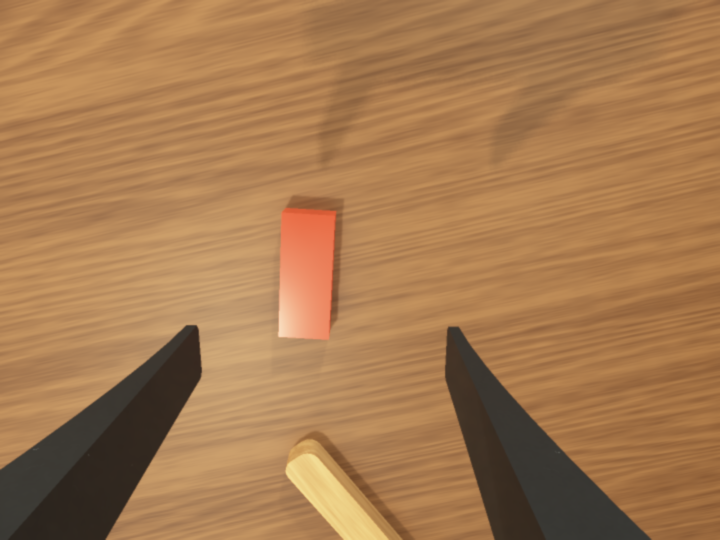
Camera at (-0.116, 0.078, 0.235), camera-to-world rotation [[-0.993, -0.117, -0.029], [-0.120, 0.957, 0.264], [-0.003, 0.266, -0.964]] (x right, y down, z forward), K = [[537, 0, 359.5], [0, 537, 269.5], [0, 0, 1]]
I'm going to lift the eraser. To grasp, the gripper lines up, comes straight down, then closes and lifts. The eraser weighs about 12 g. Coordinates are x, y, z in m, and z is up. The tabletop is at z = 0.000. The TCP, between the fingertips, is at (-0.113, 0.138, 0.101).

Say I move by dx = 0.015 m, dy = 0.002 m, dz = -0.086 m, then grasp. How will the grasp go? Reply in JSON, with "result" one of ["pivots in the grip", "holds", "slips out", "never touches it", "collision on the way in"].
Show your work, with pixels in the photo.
Open fingertips: (224, 267) and (380, 268)
Their height above the table: 0.016 m
Way in: clear.
Between the pads: nothing. They close 0.003 m short of it.
Answer: {"result": "never touches it"}
